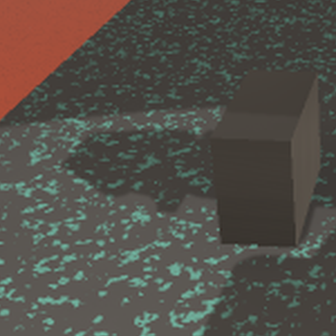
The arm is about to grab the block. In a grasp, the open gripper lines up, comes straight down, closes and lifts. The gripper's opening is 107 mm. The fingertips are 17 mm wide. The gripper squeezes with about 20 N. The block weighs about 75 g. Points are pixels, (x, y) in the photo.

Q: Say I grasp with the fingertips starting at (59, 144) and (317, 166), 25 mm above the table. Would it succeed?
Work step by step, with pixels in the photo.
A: Way in: clear.
The fingers overlap it by 20 mm from their tips.
Width at the pads: 31 mm
Once gripped, the pads press on it head-on.
Weight: about 75 g
Center of mass: (271, 153), 11 mm horizontally from the middle of where it's gripped
The pads can hold that.
Answer: Yes
